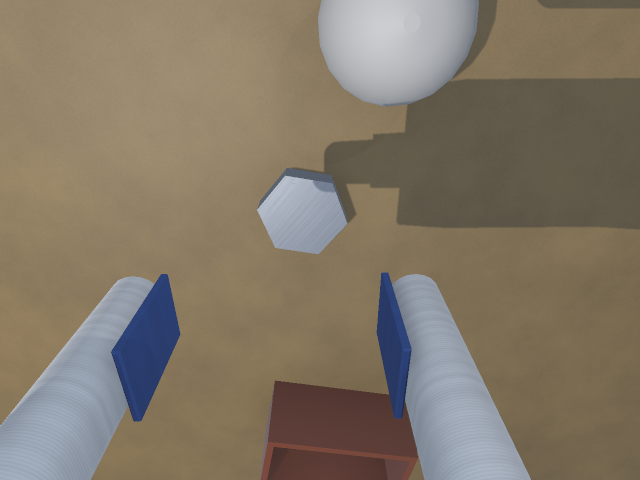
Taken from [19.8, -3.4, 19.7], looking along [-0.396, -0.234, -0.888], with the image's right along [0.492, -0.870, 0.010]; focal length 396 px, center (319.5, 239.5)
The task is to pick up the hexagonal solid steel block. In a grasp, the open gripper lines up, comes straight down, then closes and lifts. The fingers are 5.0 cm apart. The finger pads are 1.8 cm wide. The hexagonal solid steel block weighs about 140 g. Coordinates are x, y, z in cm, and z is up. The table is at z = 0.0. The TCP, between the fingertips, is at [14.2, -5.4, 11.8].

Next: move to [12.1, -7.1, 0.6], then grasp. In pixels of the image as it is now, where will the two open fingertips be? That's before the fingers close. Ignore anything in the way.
[257, 217] and [352, 216]

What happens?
It's held firmly, and lifts cleanly.

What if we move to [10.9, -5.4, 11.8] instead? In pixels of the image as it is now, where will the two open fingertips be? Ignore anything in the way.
[133, 389] and [313, 387]
